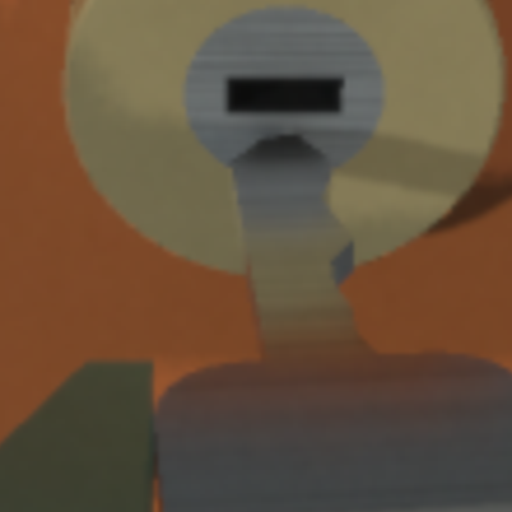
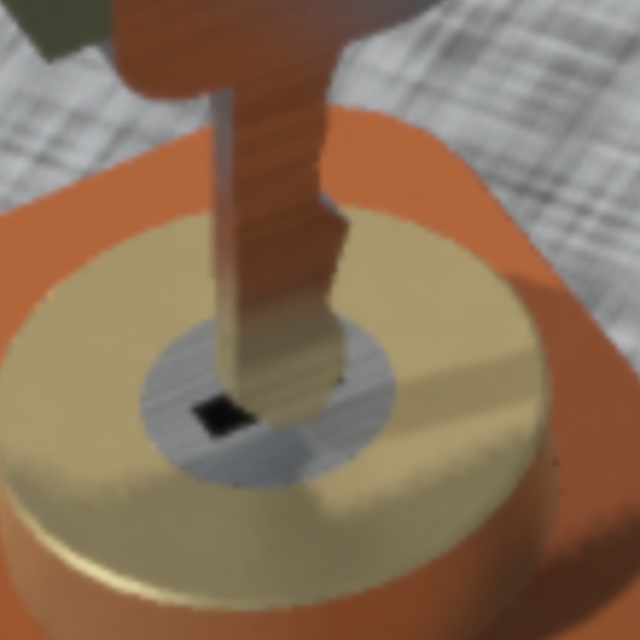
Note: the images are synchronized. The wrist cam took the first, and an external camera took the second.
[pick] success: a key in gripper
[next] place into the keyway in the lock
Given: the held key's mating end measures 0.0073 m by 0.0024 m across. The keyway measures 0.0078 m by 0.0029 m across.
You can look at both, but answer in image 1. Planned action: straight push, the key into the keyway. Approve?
Not yet. Tilt the key's rear end 5 degrees left, pivoting on its tip. Shift the key 3.2 mm closer to the camera. Then guide it straight in.
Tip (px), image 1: x=281, y=151
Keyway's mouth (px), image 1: x=284, y=95
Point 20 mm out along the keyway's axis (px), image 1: x=294, y=263
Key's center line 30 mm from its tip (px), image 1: x=345, y=433
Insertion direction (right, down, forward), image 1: [0.00, -0.41, 0.91]
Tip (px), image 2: x=290, y=409
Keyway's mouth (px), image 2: x=268, y=395
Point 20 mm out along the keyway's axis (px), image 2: x=234, y=122
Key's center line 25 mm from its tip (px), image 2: x=286, y=47
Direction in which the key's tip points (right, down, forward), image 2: [-0.06, 0.78, 0.63]
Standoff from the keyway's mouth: 1.9 mm
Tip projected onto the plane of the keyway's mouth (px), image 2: x=293, y=434
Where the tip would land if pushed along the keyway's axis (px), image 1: x=280, y=137
